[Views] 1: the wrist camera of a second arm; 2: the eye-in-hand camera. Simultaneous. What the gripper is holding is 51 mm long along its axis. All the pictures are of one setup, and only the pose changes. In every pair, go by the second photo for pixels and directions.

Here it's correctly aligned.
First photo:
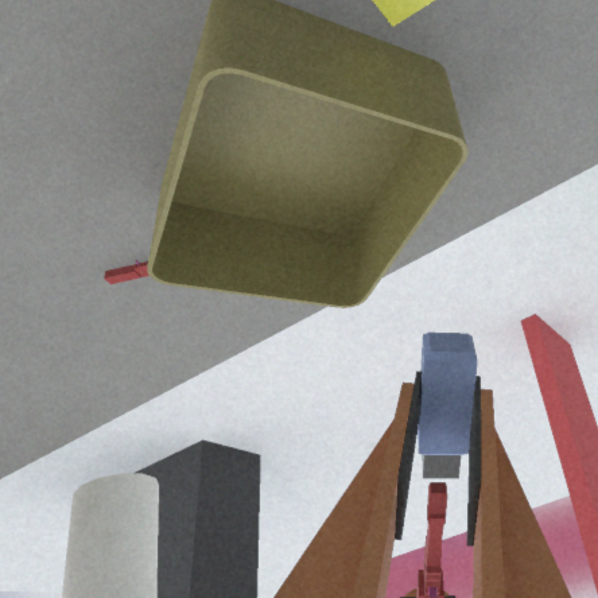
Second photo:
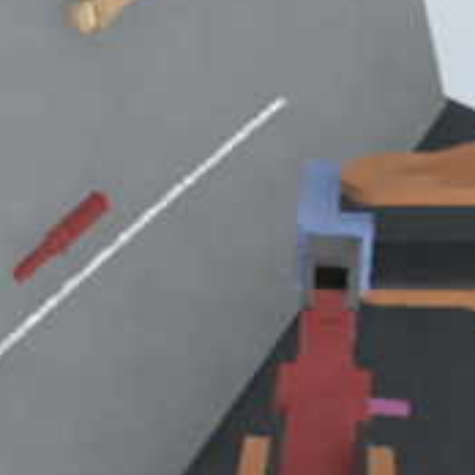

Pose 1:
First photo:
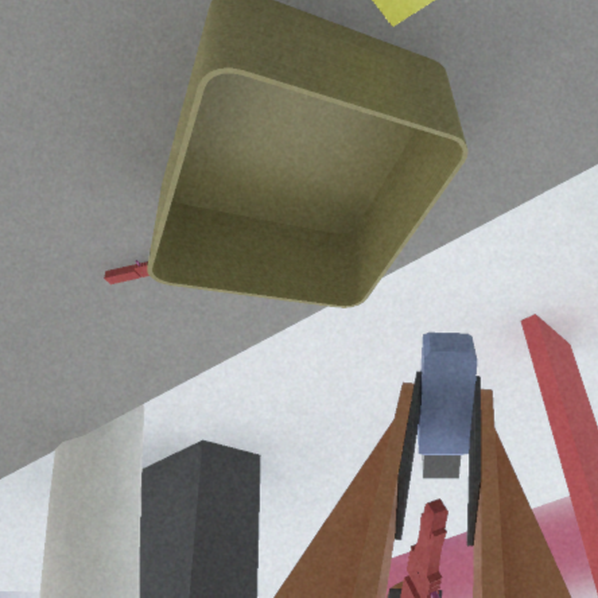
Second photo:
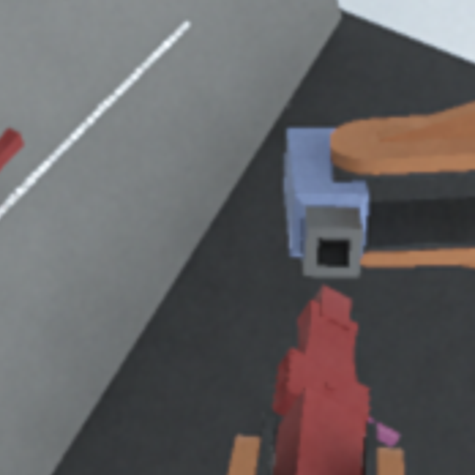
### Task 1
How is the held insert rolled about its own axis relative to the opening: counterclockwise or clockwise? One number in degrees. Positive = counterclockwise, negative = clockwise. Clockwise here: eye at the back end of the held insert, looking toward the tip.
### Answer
-27

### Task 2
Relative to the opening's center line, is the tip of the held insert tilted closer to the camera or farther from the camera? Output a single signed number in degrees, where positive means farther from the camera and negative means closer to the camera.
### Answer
+6

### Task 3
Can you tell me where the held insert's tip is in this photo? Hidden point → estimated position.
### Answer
(329, 301)

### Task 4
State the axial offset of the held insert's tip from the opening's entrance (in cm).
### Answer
1.30 cm

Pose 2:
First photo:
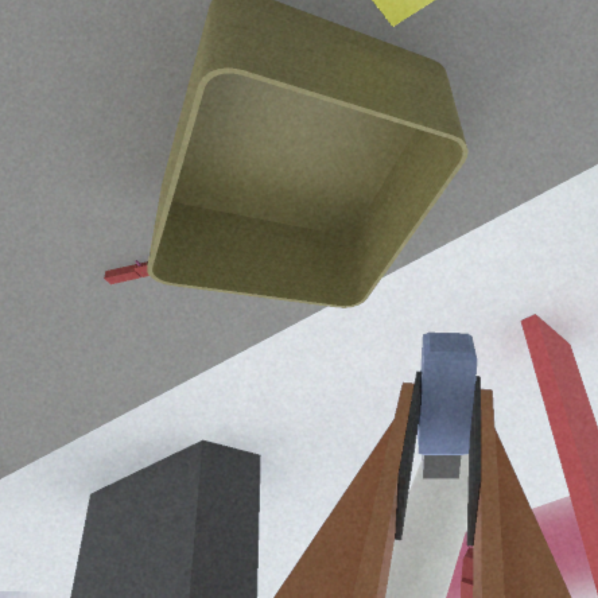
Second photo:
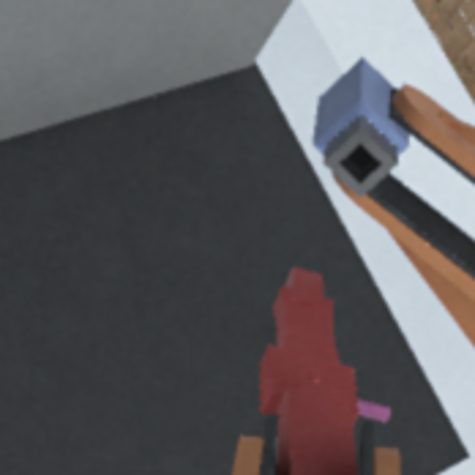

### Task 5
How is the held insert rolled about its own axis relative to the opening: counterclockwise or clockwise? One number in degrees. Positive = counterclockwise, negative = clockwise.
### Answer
+25

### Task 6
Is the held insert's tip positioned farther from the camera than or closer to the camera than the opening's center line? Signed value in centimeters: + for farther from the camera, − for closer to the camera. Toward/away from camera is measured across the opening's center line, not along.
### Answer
+0.75

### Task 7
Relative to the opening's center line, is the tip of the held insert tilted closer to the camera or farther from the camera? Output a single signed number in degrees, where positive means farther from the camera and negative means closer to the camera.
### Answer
-4

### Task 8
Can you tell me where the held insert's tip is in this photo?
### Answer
(302, 281)

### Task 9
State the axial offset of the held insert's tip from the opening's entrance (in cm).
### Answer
2.71 cm

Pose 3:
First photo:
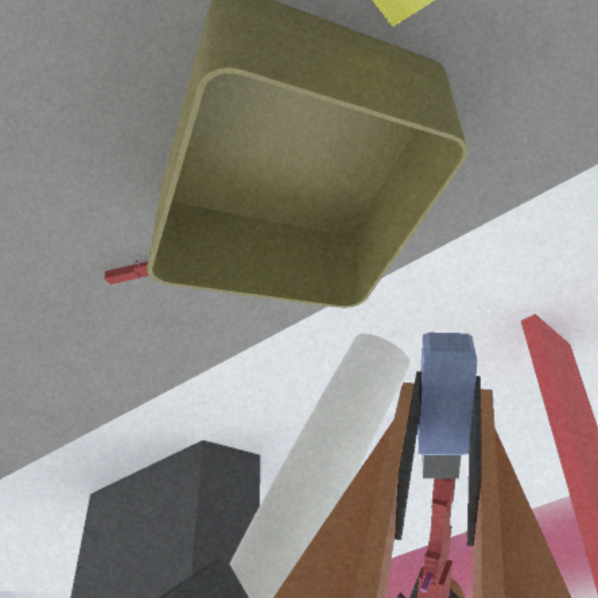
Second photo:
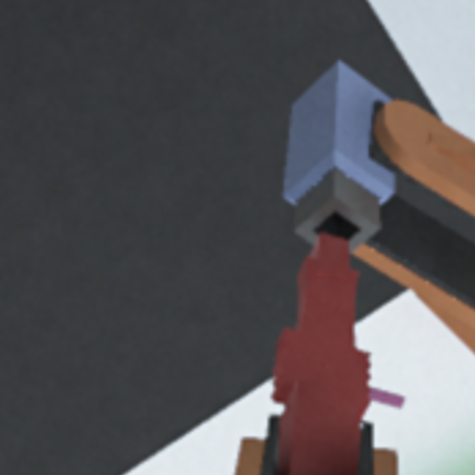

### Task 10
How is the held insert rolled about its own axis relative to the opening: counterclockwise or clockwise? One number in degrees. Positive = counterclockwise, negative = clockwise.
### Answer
+21

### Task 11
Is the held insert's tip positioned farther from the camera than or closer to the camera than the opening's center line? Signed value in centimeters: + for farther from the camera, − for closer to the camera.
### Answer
+0.12

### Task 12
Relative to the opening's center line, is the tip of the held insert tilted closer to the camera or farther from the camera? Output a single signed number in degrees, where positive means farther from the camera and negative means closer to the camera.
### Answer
+1

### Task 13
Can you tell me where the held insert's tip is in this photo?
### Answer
(329, 246)

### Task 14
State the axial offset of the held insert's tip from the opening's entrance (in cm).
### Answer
0.22 cm

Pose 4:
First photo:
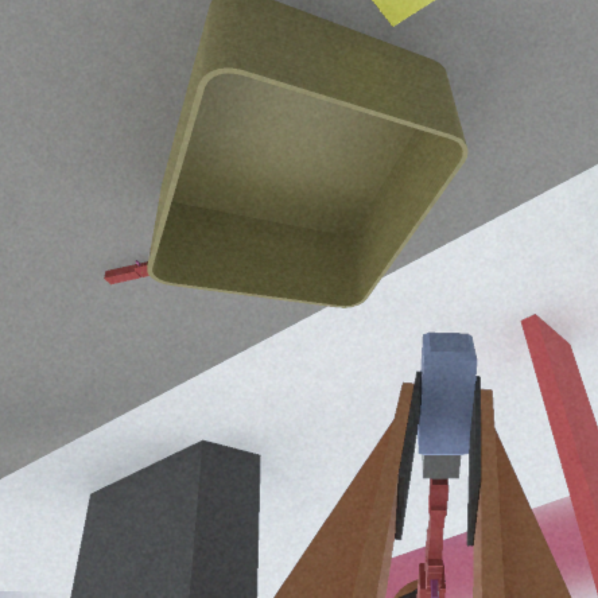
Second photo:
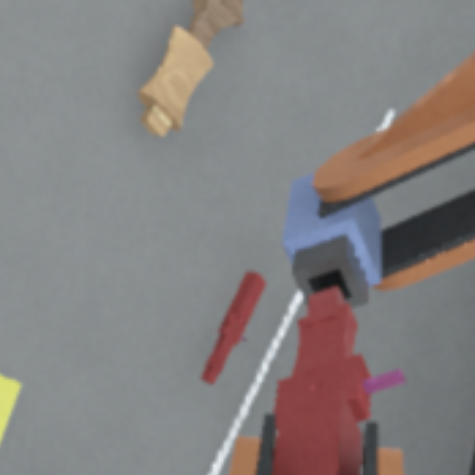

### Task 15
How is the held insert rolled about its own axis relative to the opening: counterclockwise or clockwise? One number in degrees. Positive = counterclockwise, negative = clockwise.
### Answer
0

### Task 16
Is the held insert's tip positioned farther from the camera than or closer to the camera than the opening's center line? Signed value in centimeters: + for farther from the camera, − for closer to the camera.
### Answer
+0.02

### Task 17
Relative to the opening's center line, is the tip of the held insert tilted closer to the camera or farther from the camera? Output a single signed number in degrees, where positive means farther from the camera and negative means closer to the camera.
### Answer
0

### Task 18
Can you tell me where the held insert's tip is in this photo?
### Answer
(329, 301)

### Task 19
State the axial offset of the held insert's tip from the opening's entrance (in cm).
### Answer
0.37 cm

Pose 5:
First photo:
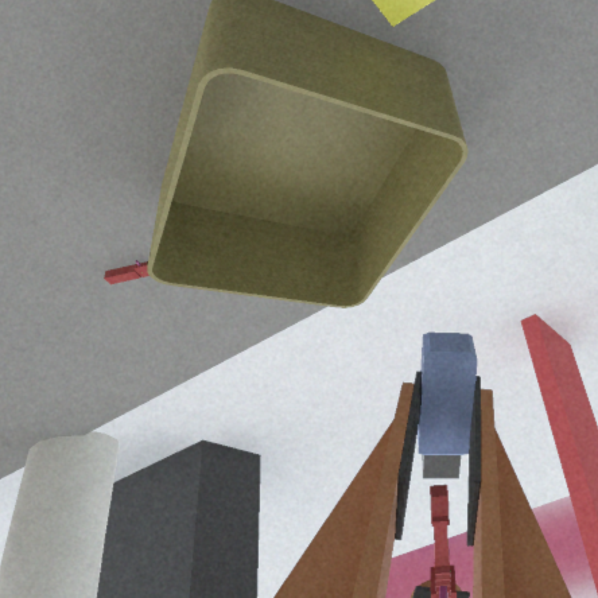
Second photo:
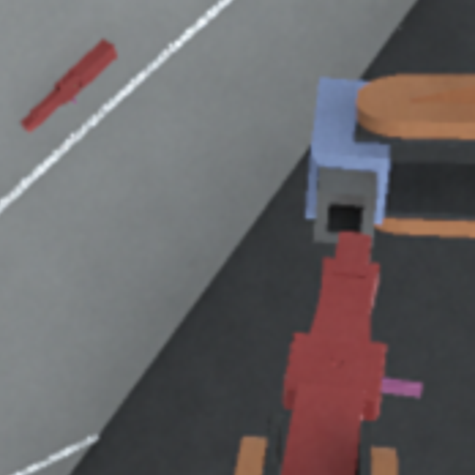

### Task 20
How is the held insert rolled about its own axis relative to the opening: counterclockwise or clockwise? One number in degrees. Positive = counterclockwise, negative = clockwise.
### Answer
+1

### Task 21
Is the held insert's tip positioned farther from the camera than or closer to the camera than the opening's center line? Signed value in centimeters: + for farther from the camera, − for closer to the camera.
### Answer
+0.01

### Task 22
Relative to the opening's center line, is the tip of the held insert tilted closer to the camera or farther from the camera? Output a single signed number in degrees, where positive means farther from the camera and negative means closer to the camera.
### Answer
-6

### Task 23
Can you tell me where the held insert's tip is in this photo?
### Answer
(355, 243)

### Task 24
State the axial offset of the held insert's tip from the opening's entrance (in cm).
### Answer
0.56 cm
